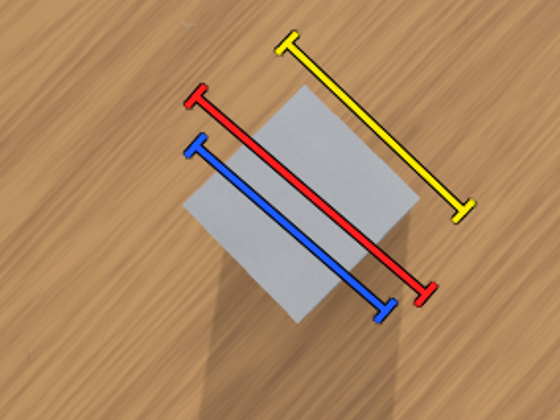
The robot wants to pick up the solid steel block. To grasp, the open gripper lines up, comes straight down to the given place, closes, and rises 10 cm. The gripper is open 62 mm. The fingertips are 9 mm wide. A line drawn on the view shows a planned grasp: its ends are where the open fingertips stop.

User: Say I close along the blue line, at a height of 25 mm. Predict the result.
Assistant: It's held firmly, and lifts cleanly.
